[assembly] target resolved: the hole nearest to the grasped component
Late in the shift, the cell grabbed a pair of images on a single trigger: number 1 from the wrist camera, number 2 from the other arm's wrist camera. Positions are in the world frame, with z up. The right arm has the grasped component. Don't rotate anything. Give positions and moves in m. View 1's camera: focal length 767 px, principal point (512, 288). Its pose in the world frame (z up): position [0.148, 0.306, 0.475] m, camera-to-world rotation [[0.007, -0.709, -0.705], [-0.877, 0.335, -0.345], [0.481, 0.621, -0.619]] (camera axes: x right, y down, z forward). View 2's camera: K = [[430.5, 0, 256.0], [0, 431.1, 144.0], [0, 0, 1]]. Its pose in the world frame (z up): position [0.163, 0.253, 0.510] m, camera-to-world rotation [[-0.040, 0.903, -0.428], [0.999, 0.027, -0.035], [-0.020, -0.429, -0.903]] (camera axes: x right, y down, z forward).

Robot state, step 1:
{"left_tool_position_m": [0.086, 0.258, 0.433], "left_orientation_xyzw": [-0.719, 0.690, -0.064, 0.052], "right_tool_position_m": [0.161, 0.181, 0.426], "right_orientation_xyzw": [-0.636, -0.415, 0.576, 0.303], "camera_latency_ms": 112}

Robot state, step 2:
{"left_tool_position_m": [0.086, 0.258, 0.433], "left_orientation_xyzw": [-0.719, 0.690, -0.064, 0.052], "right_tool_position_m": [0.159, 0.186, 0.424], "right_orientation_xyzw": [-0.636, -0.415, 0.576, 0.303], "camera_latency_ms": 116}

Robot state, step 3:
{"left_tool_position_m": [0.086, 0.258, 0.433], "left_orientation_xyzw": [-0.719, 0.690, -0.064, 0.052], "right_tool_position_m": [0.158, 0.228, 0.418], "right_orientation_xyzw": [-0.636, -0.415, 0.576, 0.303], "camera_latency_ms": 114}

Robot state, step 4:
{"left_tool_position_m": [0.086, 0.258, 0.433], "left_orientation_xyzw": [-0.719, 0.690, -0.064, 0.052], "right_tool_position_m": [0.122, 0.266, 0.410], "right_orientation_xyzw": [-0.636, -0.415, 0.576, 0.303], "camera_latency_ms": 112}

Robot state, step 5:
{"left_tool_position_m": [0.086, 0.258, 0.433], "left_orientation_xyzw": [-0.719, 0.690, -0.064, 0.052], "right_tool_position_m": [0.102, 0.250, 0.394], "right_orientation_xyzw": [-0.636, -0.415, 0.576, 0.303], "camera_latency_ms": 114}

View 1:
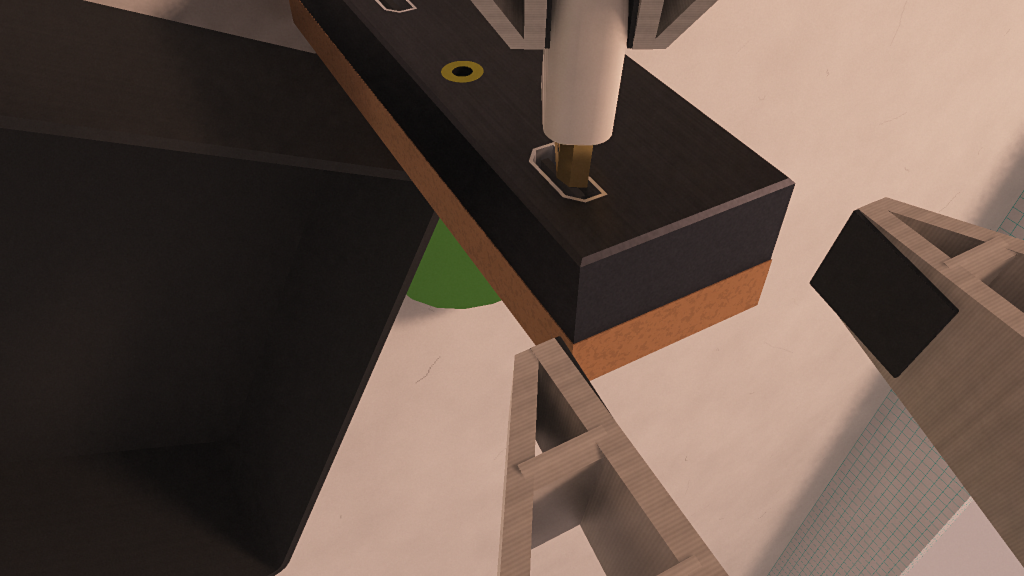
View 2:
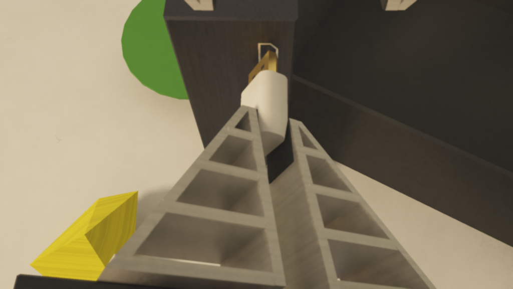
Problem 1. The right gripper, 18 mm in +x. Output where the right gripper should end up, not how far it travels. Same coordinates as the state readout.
[0.120, 0.250, 0.394]
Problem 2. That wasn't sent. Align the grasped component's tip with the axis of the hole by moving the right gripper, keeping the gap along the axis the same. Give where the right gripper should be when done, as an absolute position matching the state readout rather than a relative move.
[0.102, 0.251, 0.394]
